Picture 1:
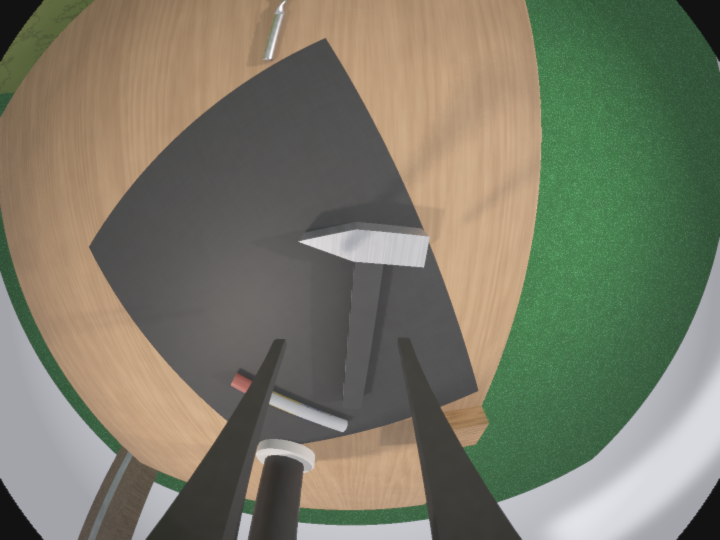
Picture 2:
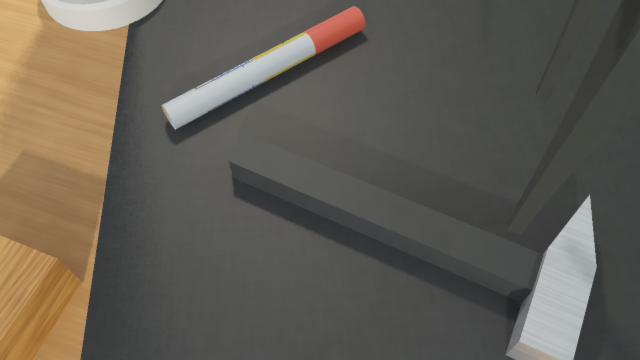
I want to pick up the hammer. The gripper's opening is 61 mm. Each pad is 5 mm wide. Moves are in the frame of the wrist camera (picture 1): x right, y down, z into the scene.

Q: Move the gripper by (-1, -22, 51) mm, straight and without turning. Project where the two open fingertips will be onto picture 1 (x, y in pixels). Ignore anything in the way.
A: (303, 293) and (386, 292)

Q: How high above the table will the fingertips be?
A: 18 mm

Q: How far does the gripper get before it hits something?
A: All the way
